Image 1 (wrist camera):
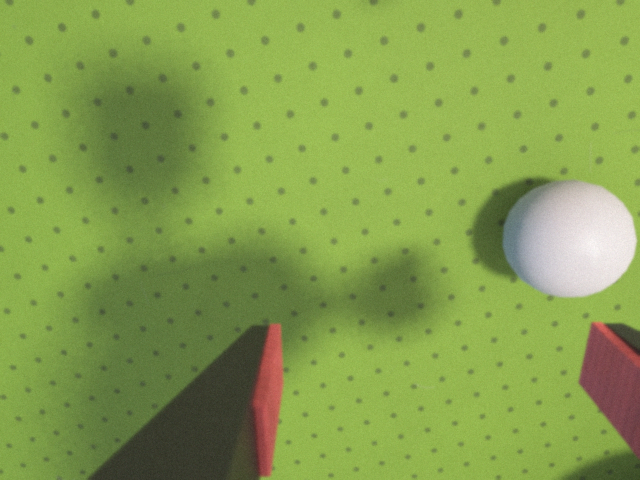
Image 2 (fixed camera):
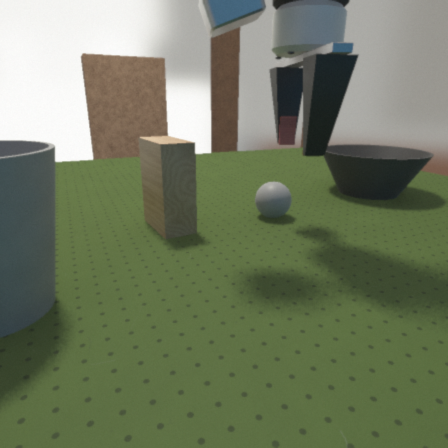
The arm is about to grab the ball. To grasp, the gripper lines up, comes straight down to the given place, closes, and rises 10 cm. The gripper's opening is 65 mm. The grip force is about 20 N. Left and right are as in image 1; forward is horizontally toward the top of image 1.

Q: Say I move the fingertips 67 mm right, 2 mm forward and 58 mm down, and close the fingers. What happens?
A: It's held firmly, and lifts cleanly.
